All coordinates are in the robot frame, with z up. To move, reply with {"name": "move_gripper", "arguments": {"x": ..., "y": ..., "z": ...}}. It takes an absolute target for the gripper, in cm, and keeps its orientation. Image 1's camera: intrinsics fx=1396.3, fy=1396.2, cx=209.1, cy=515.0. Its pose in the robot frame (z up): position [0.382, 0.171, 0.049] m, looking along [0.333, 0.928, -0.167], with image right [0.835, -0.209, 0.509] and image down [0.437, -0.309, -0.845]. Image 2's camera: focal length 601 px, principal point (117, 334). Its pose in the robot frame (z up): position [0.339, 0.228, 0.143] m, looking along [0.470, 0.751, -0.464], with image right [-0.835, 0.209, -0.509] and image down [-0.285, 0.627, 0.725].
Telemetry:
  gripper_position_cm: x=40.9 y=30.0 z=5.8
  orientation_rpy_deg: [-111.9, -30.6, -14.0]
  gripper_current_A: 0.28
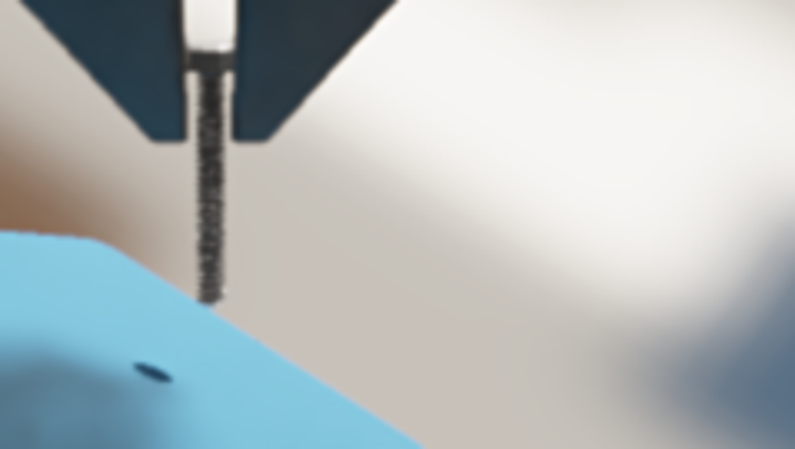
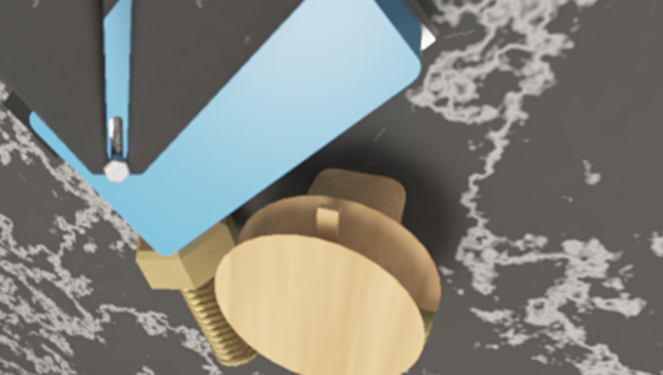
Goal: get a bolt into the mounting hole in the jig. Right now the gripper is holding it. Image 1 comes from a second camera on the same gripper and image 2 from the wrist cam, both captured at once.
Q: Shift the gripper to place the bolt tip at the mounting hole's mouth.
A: {"name": "move_gripper", "arguments": {"x": 40.8, "y": 30.2, "z": 4.9}}
